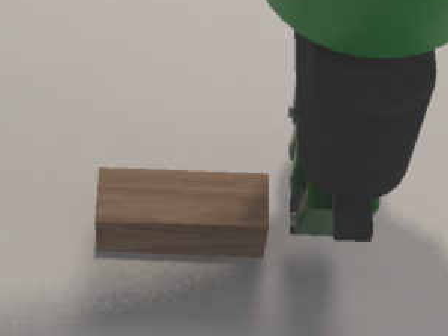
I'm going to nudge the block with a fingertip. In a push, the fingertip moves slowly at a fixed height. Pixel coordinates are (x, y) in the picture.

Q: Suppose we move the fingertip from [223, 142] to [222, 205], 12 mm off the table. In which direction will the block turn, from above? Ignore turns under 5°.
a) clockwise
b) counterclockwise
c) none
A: a
